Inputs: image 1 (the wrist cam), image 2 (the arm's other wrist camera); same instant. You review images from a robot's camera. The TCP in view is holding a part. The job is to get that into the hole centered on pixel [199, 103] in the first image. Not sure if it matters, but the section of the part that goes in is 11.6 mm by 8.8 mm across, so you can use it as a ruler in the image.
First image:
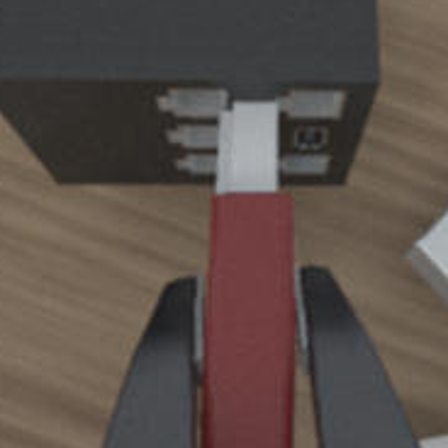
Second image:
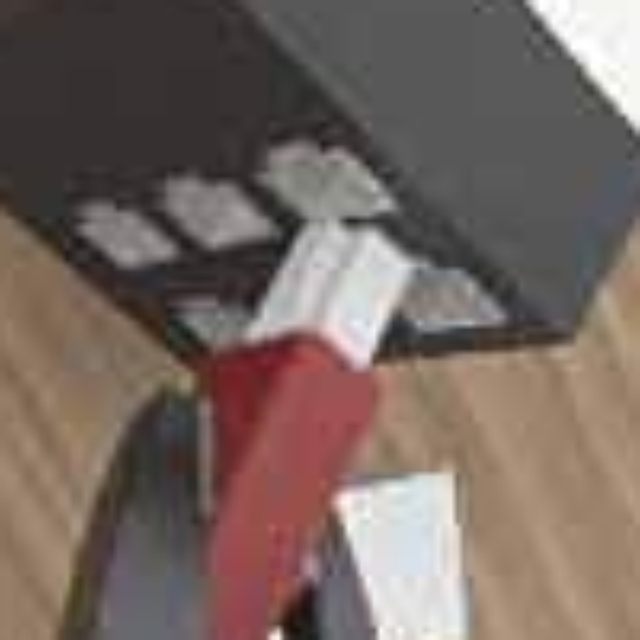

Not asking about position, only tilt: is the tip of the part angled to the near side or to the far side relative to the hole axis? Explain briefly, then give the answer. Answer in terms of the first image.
If it were straight, the part would be seen about 73° from end-on
It's seen about 67° from end-on
Its back end leans 73 - 67 = 6° to the near side, so its tip points to the far side
Final answer: far side
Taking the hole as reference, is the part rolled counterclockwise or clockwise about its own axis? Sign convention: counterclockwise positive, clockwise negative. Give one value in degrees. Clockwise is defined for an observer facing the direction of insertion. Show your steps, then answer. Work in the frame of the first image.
Across its tip, its midline runs from [228, 116] to [283, 116]
Matched to the hole, that would run from [228, 116] to [283, 116]
So it's rolled about 0°
Final answer: 0
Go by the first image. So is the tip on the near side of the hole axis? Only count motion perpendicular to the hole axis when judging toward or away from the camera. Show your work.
The first image: tip at [255, 116], hole at [199, 103]
The second image: tip at [353, 255], hole at [326, 189]
Let g be the gap along the axis, d the offset away from the first image's camera, and s the offset to the right in the first image
s ≈ 8.9 mm
In the first image it looks 1.7 mm out along the axis: 0.95 g + 0.3 d - 0.01 s = 1.7
In the second image it looks 5.9 mm across the axis (right is positive): -0.51 d + 0.86 s = 5.9
Solving: g = 0.8 mm, d = 3.4 mm
Final answer: no
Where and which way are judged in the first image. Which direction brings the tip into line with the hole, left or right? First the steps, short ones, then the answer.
Tip at [255, 116], hole at [199, 103]
Gap along the axis ≈ 0.7 mm
Pushed straight in, it lands at [255, 111]
Its miss has a component of 56.4 px right
Scale that way ≈ 6.33 px/mm
Offset = 56.4 / 6.33 = 8.9 mm
Final answer: left
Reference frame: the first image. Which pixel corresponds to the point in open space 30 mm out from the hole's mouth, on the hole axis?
[188, 310]
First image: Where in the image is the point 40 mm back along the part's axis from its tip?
[248, 393]
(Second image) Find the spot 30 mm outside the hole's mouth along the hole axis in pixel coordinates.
[182, 438]
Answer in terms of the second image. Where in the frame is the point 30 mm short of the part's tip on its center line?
[236, 494]
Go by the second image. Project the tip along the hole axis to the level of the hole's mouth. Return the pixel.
[356, 249]
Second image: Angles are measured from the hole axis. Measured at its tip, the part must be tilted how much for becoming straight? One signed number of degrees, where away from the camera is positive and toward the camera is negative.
-5°
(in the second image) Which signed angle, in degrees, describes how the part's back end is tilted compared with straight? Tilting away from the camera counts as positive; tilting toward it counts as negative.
-5°
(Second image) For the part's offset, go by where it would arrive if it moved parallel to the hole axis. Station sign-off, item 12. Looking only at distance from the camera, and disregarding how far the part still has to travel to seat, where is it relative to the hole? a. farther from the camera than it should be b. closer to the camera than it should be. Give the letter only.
a
